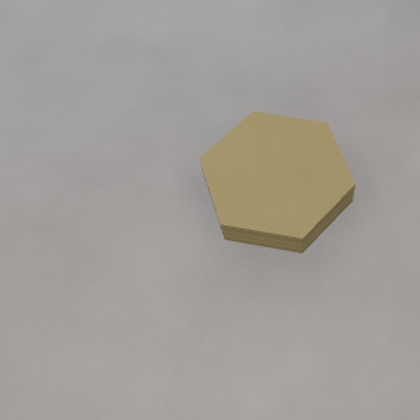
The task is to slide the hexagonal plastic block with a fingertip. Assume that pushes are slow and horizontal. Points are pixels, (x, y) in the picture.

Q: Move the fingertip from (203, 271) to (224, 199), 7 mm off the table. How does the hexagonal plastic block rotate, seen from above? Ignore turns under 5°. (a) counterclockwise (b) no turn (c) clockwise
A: c
